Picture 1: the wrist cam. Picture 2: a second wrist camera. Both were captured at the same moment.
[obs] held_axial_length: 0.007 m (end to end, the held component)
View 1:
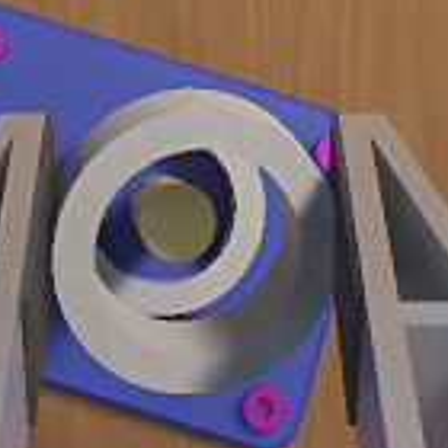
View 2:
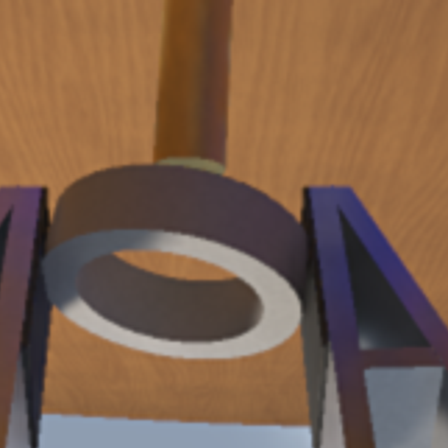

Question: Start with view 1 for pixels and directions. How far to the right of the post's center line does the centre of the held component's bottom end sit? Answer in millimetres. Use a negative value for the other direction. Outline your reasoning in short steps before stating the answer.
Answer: Leading end at [185, 224], post at [177, 222]
Gap along the axis ≈ 6.9 mm
Pushed straight on, it lands at [182, 221]
Its miss has a component of 4.5 px to the right
Scale that way ≈ 10.21 px/mm
Offset = 4.5 / 10.21 = 0.4 mm
So: 0.4
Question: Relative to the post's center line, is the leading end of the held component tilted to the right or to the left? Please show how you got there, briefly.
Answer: Leading end at [185, 224]
10 mm back along its center line: [203, 262]
If it were straight, that would be at [191, 229]
The difference has a component of 12.7 px to the right
At about 11.45 px/mm, that's 12.7 / 11.45 = 1.1 mm
Its tail end leans asin(1.1 / 10) = 6° that way, so its leading end points to the left
So: left
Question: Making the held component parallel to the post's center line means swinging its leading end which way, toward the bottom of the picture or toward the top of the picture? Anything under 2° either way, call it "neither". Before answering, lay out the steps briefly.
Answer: Leading end at [185, 224]
10 mm back along its center line: [203, 262]
If it were straight, that would be at [191, 229]
The difference has a component of 33.9 px toward the bottom of the picture
At about 11.89 px/mm, that's 33.9 / 11.89 = 2.9 mm
Its tail end leans asin(2.9 / 10) = 17° that way, so its leading end points toward the top of the picture
So: down
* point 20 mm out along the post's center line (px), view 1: [187, 232]
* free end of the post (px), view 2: [189, 168]
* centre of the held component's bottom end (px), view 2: [181, 234]
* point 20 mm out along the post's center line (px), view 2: [178, 363]
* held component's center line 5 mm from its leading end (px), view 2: [173, 277]
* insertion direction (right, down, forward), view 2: [0.05, -0.89, 0.45]
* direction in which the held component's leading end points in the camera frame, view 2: [0.16, -0.72, 0.68]
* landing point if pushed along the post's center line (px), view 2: [184, 168]
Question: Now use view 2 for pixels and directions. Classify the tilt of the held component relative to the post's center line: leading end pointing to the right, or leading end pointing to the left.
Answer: right
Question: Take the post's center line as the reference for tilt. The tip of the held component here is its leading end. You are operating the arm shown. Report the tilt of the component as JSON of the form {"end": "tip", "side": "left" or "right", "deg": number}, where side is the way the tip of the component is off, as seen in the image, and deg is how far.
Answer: {"end": "tip", "side": "right", "deg": 6}
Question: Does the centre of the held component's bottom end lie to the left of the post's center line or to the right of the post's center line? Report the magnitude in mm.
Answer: left, 0.4 mm
